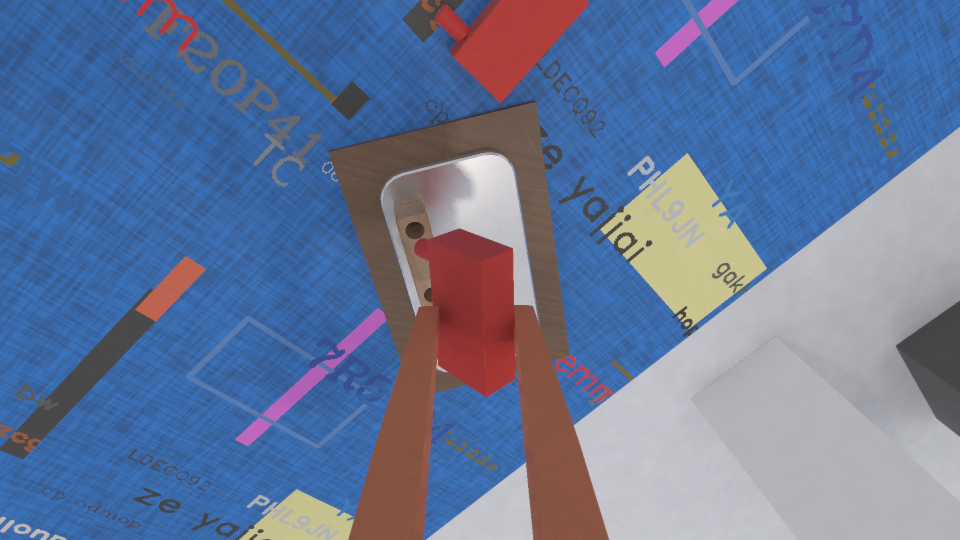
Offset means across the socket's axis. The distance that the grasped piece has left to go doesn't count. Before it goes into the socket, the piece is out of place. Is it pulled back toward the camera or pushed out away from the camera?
Pulled back
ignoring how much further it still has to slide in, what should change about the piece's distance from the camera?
make it farther
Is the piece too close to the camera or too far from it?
Too close
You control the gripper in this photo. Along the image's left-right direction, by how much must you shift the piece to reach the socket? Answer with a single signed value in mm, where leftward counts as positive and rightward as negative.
-2 mm
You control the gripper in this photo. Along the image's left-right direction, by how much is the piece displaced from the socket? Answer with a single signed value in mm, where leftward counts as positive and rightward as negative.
+2 mm
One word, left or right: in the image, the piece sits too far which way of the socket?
left
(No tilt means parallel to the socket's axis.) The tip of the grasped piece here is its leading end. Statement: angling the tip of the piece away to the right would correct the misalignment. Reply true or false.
true
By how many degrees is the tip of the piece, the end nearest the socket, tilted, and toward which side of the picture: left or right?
32° to the left
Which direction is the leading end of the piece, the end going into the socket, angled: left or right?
left
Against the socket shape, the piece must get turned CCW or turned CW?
CCW
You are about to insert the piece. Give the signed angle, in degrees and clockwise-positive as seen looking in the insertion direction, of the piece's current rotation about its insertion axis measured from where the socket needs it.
+10°
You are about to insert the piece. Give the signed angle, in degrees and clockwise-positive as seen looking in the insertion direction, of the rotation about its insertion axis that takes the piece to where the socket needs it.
-10°
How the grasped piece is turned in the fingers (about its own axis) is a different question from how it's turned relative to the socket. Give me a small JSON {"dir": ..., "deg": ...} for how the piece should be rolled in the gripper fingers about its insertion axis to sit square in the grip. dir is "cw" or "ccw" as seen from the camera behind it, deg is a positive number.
{"dir": "cw", "deg": 3}
